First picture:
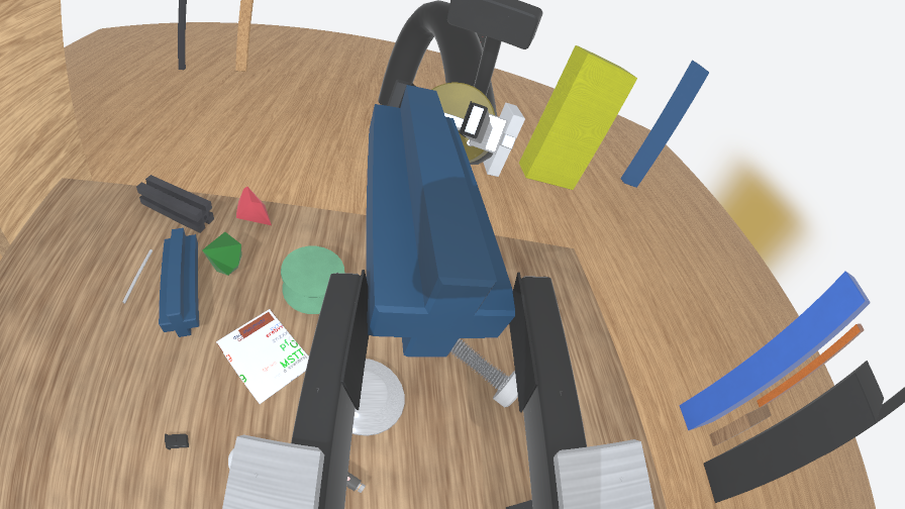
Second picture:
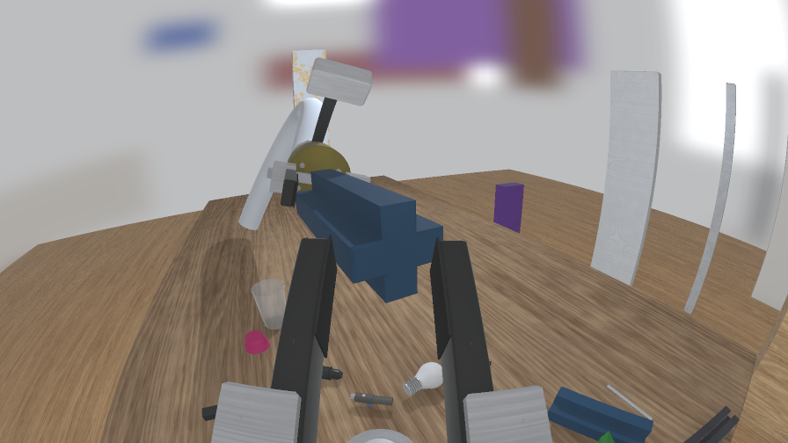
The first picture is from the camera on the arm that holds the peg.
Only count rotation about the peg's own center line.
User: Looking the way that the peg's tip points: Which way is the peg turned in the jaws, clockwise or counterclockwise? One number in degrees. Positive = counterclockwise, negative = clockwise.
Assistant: -16
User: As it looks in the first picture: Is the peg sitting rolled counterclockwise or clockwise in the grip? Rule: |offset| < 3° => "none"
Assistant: Clockwise
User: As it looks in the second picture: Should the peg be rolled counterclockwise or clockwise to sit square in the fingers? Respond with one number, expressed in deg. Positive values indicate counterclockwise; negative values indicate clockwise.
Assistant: -16
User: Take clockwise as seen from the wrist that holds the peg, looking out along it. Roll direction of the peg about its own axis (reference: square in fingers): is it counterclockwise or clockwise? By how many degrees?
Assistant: Clockwise, 16°
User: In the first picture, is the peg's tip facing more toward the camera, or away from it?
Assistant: Away
